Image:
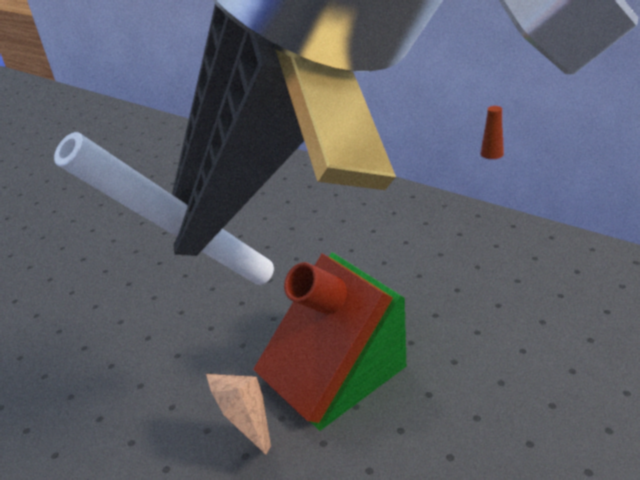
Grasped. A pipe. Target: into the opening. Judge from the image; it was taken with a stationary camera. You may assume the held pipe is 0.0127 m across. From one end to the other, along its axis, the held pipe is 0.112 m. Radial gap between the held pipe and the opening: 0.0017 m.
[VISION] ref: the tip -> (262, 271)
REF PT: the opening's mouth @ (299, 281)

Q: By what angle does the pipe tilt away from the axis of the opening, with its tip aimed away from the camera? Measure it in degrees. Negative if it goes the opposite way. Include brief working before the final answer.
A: If it were straight, the pipe would be seen about 45° from end-on
It's seen about 42° from end-on
Its back end leans 45 - 42 = 3° toward the camera, so its tip points away from the camera
Answer: 3
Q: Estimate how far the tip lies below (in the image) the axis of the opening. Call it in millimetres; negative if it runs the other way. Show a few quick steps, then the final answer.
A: Tip at (262, 271), opening at (299, 281)
Gap along the axis ≈ 24.0 mm
Pushed straight in, it lands at (294, 285)
Its miss has a component of 6.0 px down in the image
Scale that way ≈ 2.04 px/mm
Offset = 6.0 / 2.04 = 2.9 mm
Answer: 2.9
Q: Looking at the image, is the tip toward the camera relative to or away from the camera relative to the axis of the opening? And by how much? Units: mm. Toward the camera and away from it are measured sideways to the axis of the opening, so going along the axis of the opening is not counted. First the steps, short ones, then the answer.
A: Tip at (262, 271), opening at (299, 281)
Gap along the axis ≈ 24.0 mm
Pushed straight in, it lands at (294, 285)
Its miss has a component of 3.5 px away from the camera
Scale that way ≈ 1.51 px/mm
Offset = 3.5 / 1.51 = 2.3 mm
Answer: Away, 2.3 mm
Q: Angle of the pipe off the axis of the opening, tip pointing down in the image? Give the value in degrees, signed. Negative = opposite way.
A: 6
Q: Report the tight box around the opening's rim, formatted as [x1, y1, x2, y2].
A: [286, 265, 312, 297]
